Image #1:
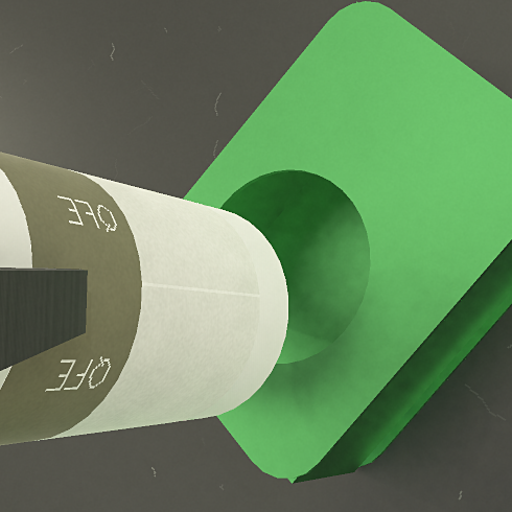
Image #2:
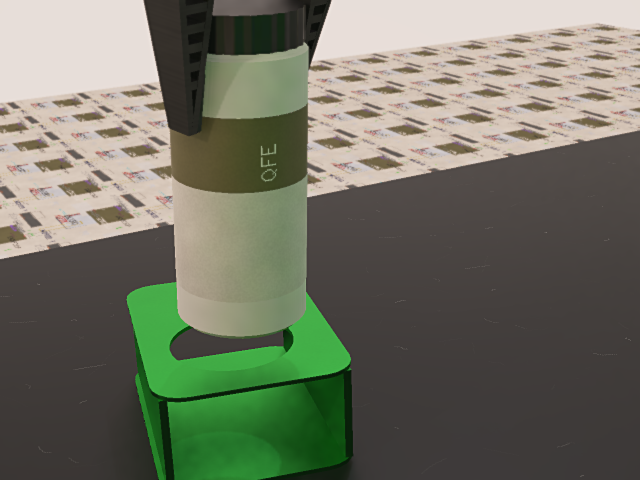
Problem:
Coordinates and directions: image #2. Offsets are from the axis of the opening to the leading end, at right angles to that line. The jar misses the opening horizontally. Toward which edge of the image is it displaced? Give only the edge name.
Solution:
right
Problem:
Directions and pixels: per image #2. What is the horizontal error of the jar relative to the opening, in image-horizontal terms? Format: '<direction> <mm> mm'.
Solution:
right 5 mm
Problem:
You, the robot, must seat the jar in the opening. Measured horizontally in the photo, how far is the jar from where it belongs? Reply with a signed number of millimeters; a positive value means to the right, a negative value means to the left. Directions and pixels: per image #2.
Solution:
+5 mm
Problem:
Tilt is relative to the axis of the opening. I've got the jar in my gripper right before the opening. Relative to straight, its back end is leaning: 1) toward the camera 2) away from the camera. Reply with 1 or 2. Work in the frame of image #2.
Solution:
1
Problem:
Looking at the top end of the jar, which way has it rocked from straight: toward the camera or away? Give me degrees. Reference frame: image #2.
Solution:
Toward the camera, 2°
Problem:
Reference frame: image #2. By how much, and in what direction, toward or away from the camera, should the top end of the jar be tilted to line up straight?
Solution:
2° away from the camera
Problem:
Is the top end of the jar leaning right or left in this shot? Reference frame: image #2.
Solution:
Right.
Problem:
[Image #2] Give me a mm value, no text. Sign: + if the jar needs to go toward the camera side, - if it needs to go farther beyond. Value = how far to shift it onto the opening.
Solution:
-15
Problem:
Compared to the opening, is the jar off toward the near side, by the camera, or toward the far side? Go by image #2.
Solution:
Toward the near side, 15 mm.
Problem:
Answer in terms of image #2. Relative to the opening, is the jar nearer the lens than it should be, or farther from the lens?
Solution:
Nearer
